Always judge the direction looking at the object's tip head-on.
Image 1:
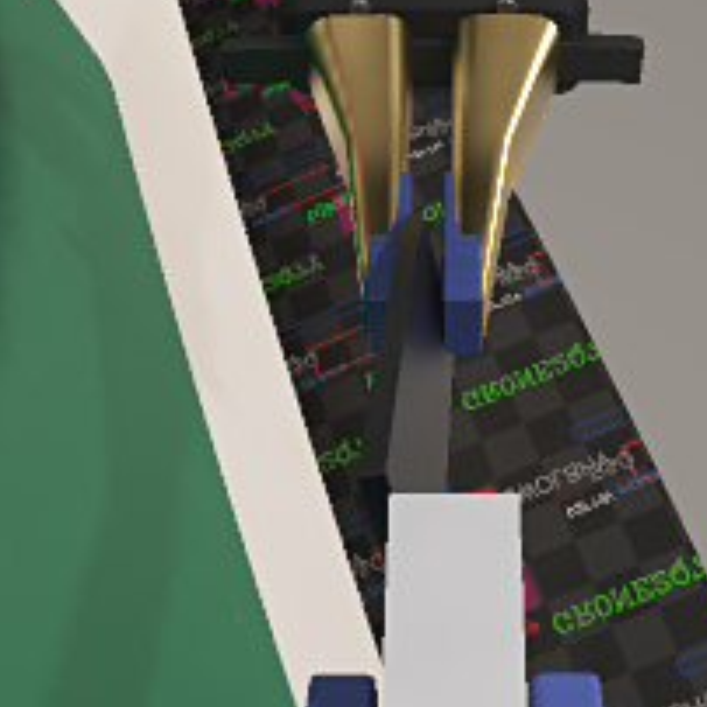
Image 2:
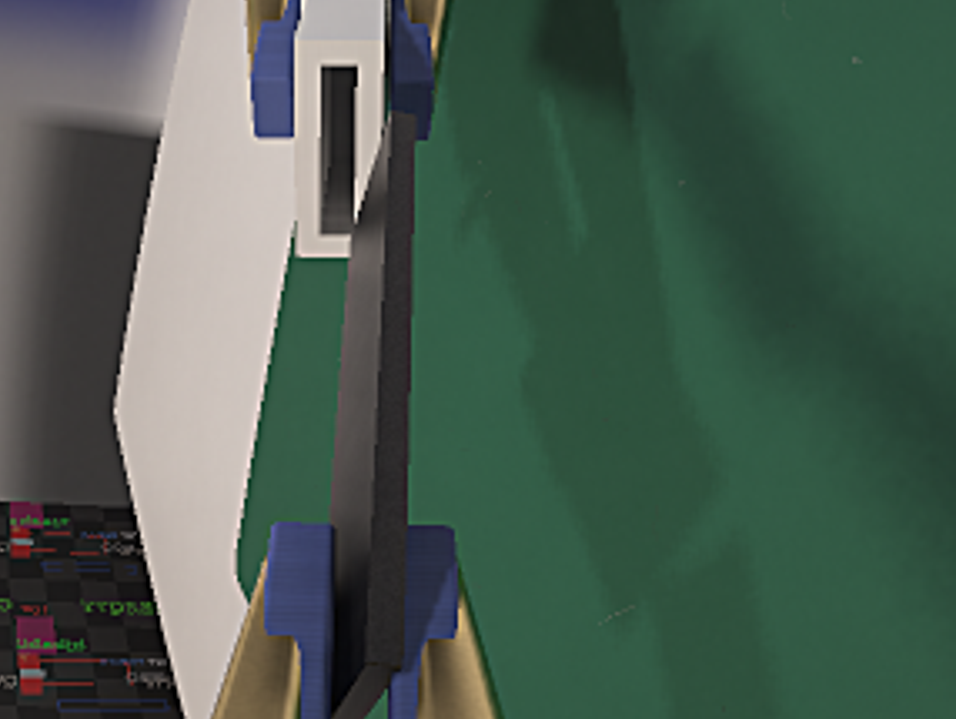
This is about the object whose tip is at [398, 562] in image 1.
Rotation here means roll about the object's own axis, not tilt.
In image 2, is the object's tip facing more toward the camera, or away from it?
away

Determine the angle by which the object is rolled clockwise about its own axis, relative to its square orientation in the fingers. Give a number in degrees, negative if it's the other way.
-12
